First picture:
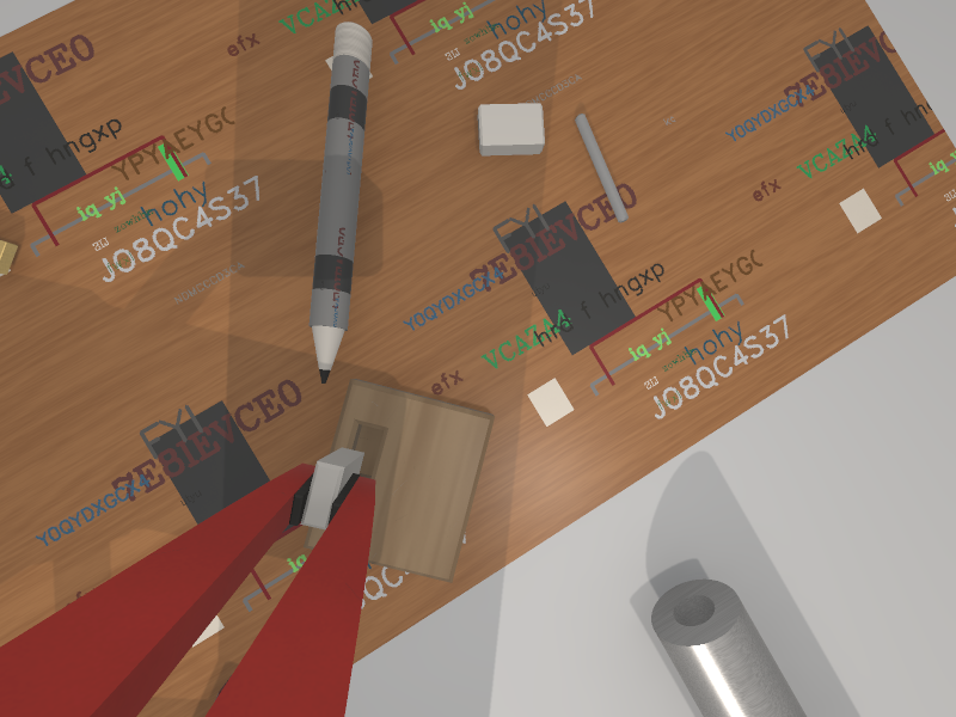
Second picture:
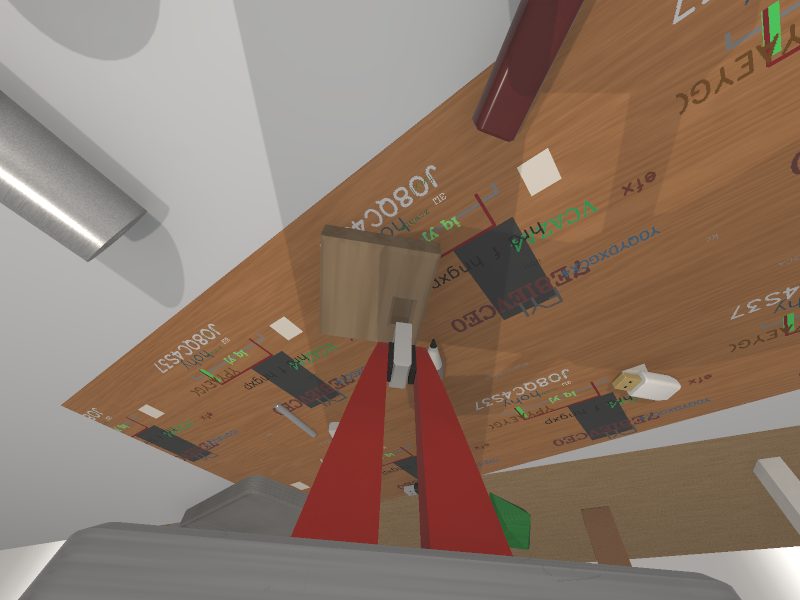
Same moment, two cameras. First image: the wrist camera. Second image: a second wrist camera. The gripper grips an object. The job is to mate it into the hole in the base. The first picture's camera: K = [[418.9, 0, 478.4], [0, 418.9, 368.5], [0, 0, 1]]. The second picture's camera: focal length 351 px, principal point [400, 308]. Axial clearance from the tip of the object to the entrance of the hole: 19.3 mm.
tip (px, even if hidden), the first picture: [347, 475]
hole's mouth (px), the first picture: [363, 453]
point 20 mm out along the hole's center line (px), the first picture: [350, 463]
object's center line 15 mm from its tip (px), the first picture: [334, 486]
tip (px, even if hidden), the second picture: [401, 334]
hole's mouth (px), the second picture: [401, 314]
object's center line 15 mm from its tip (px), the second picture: [400, 357]
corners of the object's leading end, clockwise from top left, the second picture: [397, 322], [409, 323], [404, 345], [393, 344]
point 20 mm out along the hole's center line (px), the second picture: [400, 341]
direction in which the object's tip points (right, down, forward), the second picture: [0.03, -0.65, 0.76]
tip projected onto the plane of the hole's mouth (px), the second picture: [402, 308]
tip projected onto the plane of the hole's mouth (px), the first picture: [360, 464]
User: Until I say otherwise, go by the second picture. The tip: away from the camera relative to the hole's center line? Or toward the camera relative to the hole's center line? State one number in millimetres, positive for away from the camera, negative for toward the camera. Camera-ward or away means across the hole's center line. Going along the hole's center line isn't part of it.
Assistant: -4
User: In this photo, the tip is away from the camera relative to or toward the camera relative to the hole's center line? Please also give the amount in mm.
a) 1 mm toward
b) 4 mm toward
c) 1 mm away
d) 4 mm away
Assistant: b
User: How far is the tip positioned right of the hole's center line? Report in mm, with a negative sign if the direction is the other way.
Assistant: 0
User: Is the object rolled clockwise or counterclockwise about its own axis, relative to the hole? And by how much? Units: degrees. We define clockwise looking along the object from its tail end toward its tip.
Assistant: 1° counterclockwise
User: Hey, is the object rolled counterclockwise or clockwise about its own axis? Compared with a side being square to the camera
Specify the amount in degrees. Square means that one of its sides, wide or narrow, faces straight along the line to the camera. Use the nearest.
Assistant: 6° clockwise
